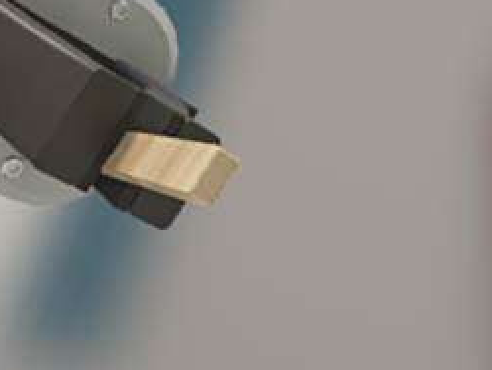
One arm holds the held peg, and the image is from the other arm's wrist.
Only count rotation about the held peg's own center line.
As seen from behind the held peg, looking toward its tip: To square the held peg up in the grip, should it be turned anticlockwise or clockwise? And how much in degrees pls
7 degrees clockwise
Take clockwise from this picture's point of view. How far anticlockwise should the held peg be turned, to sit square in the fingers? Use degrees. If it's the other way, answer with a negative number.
+7
